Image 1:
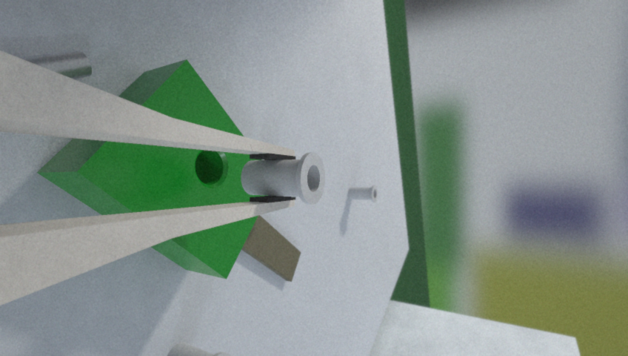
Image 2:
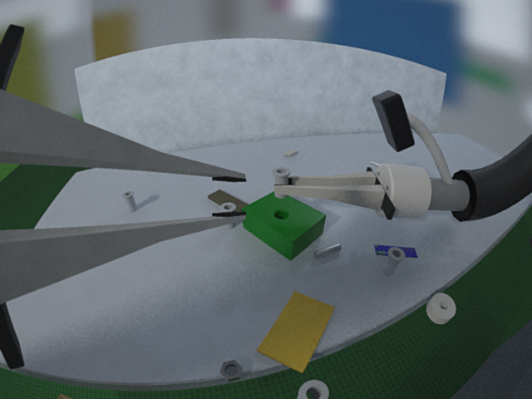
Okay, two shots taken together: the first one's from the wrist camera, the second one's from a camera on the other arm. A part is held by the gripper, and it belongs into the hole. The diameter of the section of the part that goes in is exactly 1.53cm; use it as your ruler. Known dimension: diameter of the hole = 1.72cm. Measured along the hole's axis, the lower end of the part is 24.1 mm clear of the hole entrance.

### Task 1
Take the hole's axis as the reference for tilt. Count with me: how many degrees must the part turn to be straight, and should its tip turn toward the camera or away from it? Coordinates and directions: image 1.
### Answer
1.9 degrees, away from the camera.
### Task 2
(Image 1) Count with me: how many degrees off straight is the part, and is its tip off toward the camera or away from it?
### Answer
1.9 degrees, toward the camera.
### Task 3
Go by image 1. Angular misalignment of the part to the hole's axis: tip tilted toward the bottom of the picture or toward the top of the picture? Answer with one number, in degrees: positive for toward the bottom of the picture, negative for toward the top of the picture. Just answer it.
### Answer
-0.7
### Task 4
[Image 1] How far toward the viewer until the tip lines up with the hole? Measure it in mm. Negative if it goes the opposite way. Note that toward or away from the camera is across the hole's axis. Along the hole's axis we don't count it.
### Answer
1
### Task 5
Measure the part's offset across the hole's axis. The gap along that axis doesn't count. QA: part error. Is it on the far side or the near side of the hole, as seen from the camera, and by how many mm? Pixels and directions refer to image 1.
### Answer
Far side, 1 mm
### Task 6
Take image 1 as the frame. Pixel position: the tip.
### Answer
x=252, y=177
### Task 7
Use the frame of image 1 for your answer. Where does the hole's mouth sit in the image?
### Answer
x=212, y=166
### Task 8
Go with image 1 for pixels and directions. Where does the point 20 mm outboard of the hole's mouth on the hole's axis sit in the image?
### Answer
x=243, y=166
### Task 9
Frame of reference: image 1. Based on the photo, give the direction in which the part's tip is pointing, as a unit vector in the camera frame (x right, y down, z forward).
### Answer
[-0.88, -0.01, 0.47]
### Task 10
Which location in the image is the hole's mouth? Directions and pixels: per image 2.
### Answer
x=281, y=213
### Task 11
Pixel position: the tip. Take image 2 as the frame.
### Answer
x=281, y=194
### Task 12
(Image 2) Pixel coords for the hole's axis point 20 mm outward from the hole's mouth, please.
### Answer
x=282, y=200
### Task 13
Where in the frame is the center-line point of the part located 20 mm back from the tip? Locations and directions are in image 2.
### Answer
x=281, y=179
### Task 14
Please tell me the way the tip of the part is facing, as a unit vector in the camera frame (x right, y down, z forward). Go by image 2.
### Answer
[0.05, 0.84, 0.53]
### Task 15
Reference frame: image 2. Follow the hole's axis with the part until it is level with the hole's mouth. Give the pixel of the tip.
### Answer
x=280, y=211
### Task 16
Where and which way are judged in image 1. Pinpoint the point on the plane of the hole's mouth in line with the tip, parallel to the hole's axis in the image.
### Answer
x=214, y=177
